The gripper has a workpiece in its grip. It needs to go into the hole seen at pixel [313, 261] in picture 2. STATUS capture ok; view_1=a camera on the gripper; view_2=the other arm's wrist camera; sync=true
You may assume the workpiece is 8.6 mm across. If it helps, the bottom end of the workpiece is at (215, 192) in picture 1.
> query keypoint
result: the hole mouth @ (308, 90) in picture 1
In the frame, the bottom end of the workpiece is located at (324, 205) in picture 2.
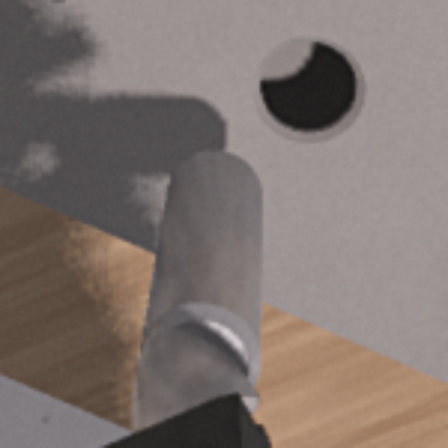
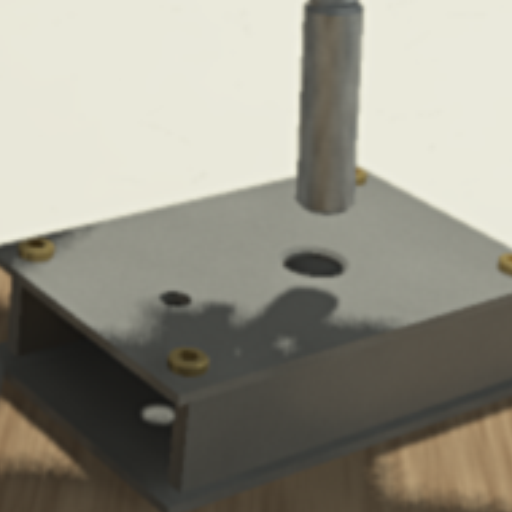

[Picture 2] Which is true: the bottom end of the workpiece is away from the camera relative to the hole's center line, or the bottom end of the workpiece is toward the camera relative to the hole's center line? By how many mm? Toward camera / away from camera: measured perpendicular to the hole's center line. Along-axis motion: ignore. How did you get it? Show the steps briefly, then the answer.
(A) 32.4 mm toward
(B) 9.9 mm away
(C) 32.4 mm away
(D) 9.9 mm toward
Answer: Picture 2: leading end at (324, 205), hole at (313, 261)
Picture 1: leading end at (215, 192), hole at (308, 90)
Let g be the gap along the axis, d the offset away from picture 2's camera, and s the offset to the right in picture 2
s ≈ 0.6 mm
In picture 2 it looks 8.3 mm out along the axis: 0.9 g + 0.43 d = 8.3
In picture 1 it looks -9.6 mm across the axis (right is positive): 0.98 d + 0.22 s = -9.6
Solving: g = 14.0 mm, d = -9.9 mm
Final answer: D

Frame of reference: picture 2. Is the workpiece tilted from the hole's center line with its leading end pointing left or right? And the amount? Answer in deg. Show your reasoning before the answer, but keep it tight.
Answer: Leading end at (324, 205)
20 mm back along its center line: (330, 76)
If it were straight, that would be at (340, 77)
The difference has a component of 9.9 px left
At about 7.07 px/mm, that's 9.9 / 7.07 = 1.4 mm
Its back end leans asin(1.4 / 20) = 4° that way, so its leading end points right
Final answer: 4 deg right
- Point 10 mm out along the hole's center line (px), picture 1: (314, 132)
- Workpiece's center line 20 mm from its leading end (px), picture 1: (206, 293)
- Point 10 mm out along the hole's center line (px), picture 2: (321, 202)
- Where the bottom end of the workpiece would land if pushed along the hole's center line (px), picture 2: (314, 290)
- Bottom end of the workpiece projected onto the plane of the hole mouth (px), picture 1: (215, 129)

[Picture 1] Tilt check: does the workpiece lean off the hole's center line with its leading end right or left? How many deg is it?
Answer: 1 deg right
